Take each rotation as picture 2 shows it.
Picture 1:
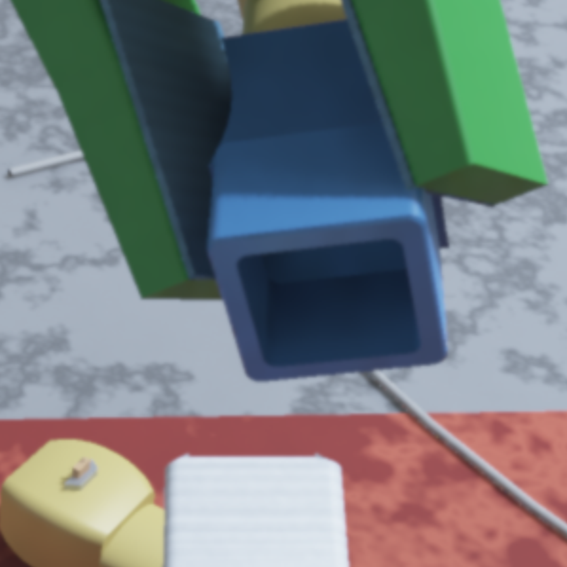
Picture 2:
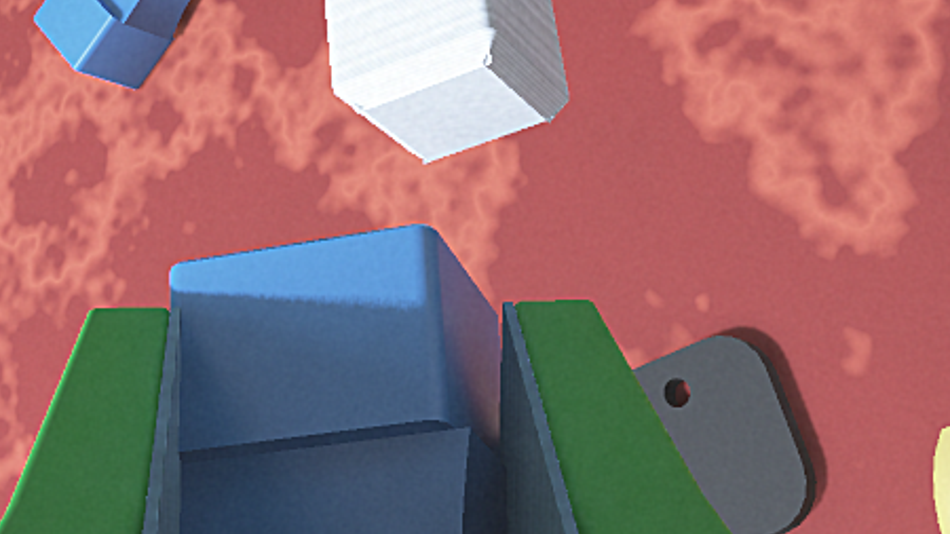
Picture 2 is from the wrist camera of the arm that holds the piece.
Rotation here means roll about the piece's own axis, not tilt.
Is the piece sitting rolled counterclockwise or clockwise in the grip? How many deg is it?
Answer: counterclockwise, 20°
